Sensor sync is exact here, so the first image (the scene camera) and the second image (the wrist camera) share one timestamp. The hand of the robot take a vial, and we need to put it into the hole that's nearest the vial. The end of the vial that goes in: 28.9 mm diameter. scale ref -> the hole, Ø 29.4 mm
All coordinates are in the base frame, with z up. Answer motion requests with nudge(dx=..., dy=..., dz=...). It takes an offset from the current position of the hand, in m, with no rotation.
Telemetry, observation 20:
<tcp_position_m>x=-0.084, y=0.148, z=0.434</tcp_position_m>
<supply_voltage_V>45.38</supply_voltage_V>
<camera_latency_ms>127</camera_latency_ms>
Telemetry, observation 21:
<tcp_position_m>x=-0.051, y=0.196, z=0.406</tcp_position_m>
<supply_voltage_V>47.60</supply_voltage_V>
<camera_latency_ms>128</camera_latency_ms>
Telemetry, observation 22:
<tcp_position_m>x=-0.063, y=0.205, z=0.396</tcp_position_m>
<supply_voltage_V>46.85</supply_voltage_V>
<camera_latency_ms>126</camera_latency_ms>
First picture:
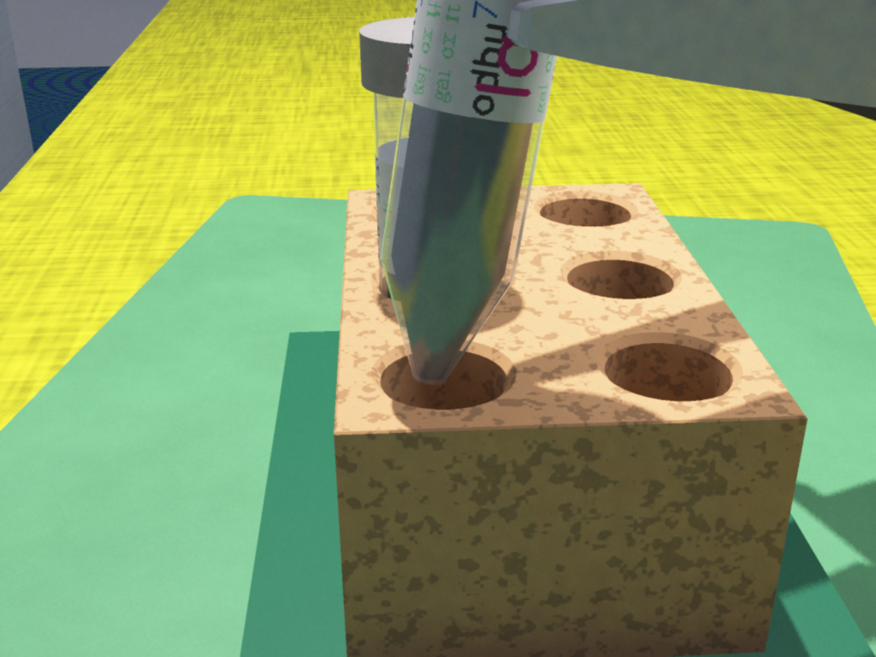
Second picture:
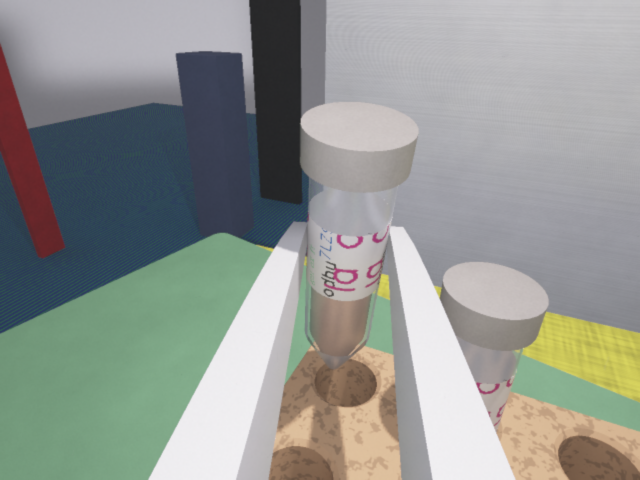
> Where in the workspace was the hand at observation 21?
x=-0.051, y=0.196, z=0.406
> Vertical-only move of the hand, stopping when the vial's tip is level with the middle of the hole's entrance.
nudge(dx=0.000, dy=0.000, dz=-0.003)
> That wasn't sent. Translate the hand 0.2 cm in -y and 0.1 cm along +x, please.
nudge(dx=0.001, dy=-0.002, dz=0.000)
